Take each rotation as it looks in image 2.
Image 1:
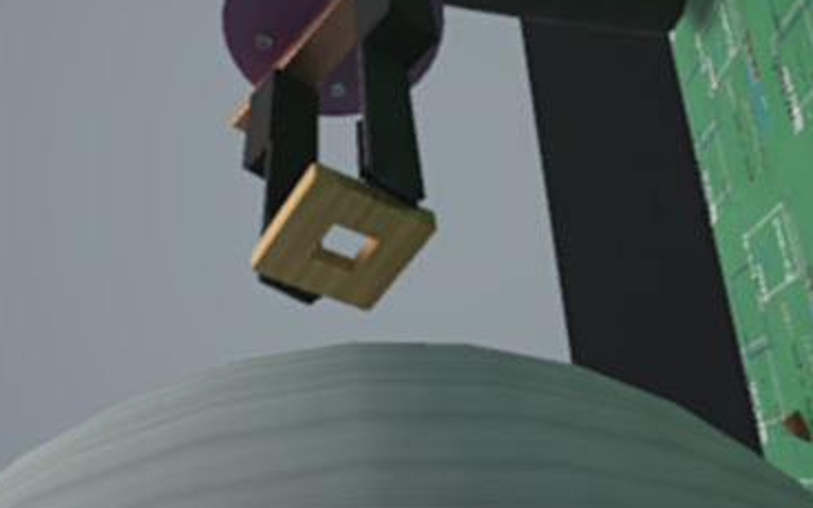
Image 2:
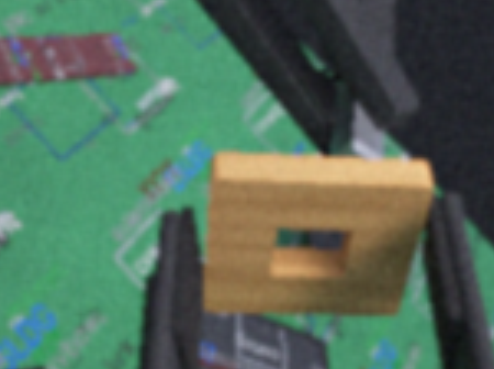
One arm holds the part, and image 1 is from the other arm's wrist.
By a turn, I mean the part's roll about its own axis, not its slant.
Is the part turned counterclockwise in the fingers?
no
